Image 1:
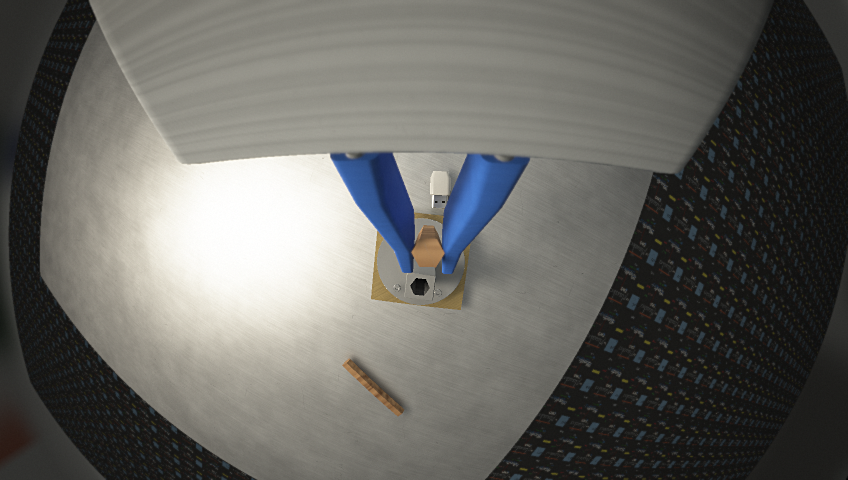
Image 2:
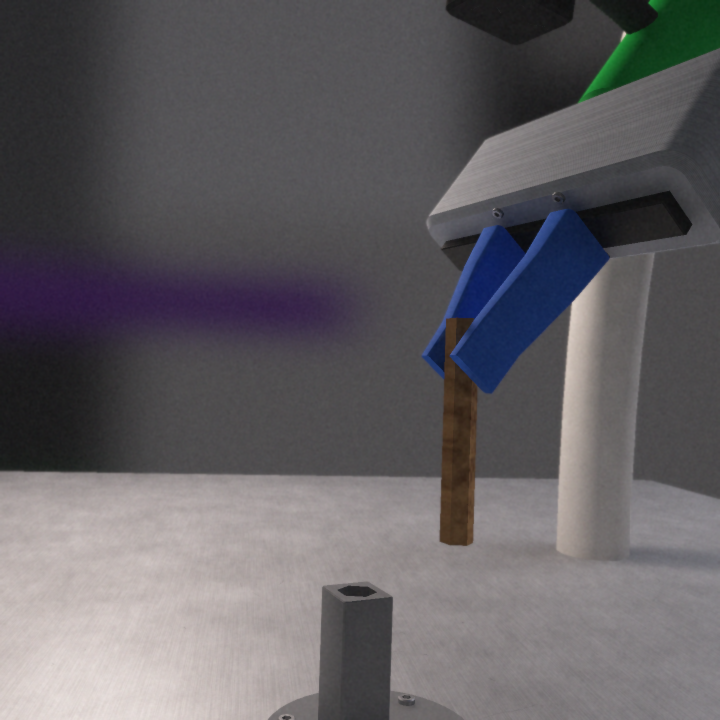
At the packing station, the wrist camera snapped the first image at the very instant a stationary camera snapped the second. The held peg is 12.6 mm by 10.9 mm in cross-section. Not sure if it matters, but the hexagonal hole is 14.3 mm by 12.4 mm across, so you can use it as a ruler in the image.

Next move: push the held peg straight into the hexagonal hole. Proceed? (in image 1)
No. Turn the held peg 5° clockwise, as seen from its rear end. Move the held peg 5.8 mm to the left and 39.5 mm toward the bottom of the picture. Then guide it straight in.
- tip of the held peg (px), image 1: (428, 233)
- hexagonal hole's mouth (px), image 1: (420, 286)
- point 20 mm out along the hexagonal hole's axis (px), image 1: (419, 294)
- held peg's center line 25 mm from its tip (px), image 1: (428, 237)
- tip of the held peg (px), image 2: (456, 542)
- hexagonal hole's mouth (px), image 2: (357, 591)
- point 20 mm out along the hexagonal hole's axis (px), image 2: (358, 534)
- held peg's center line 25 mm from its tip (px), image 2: (458, 475)
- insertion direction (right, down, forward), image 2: [-0.03, 1.00, -0.02]
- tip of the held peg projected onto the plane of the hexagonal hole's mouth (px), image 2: (455, 582)
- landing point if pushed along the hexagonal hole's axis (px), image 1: (428, 231)

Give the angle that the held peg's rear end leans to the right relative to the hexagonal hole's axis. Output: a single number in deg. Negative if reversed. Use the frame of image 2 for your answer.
0

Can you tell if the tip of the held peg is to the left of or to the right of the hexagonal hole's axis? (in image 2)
right

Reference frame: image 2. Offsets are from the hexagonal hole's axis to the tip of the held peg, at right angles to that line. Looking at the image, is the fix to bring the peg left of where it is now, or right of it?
The fix is to bring it left.
